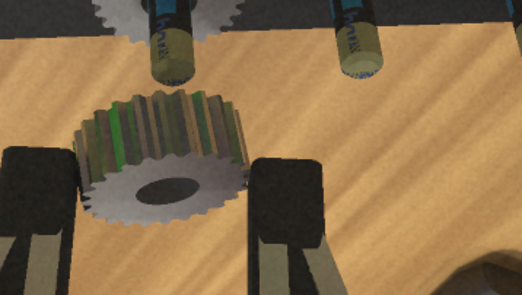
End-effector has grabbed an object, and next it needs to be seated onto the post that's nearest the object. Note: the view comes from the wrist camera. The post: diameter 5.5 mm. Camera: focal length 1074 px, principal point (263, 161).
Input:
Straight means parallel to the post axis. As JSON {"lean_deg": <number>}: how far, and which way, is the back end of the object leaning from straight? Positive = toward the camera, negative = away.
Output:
{"lean_deg": -7.2}

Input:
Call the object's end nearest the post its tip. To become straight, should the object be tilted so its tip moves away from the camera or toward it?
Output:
It should be tilted so its tip moves away from the camera.

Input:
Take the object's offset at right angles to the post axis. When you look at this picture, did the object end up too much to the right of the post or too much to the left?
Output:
left

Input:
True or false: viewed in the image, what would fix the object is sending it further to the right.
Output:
True

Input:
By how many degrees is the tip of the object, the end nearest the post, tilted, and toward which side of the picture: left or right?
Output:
6.7° to the left

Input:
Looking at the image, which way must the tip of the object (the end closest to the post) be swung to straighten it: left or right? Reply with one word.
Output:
right

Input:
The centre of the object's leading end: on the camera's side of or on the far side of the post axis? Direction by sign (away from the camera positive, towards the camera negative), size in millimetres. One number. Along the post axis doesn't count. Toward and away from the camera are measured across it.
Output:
-2

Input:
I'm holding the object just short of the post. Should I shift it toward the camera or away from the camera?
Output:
I should shift it away from the camera.
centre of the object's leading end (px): (156, 131)
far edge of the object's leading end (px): (158, 163)
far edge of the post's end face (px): (173, 86)
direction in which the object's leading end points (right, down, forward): [-0.20, -0.89, 0.40]
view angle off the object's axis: 63.5°
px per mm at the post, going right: 8.1
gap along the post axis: 9 mm
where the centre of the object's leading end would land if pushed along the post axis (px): (154, 68)
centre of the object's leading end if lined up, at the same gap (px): (177, 139)
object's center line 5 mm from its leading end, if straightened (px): (158, 167)
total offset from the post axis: 3 mm
